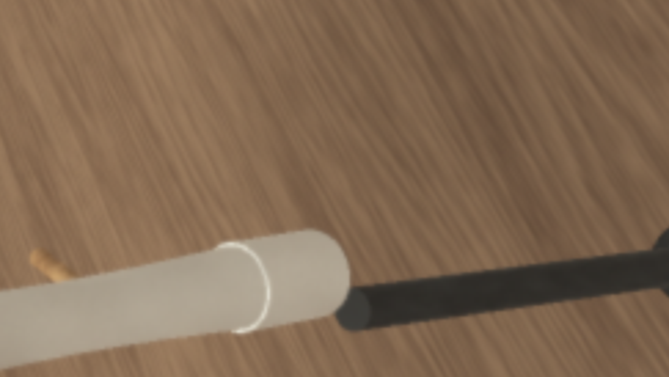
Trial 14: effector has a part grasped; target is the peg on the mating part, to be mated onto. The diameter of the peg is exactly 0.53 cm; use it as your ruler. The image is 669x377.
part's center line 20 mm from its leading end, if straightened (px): x=165, y=290
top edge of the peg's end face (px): x=348, y=287
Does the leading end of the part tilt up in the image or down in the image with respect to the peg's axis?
up
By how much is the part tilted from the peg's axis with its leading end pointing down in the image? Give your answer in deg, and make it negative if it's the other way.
-3
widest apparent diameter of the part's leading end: 88 px
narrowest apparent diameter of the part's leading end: 70 px
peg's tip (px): x=351, y=309
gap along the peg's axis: 11 mm
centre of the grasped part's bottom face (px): x=315, y=273
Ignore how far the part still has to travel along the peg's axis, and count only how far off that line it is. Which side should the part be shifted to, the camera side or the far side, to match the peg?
The far side, 7 mm.
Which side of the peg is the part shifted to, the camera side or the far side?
The camera side, 7 mm.
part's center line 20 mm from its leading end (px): x=169, y=299
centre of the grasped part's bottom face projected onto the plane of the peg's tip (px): x=392, y=263
